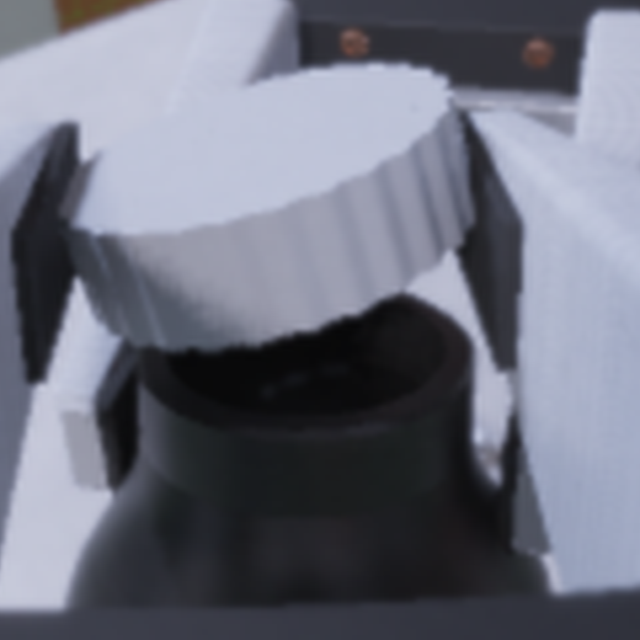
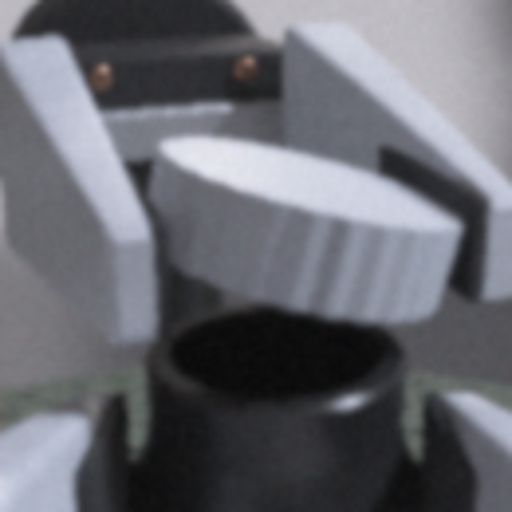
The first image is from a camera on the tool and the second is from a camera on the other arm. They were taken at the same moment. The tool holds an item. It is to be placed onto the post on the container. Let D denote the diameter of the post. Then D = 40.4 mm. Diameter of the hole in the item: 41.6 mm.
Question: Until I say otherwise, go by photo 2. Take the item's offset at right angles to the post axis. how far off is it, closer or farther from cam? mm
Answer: farther, 2 mm
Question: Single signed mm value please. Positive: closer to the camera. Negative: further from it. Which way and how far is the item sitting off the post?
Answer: -2
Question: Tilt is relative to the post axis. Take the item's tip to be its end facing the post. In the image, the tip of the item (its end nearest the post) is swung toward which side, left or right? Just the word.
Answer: left
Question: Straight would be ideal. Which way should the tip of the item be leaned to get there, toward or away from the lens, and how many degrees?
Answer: Away from the lens, 4°
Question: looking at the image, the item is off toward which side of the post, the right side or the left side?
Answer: the right side
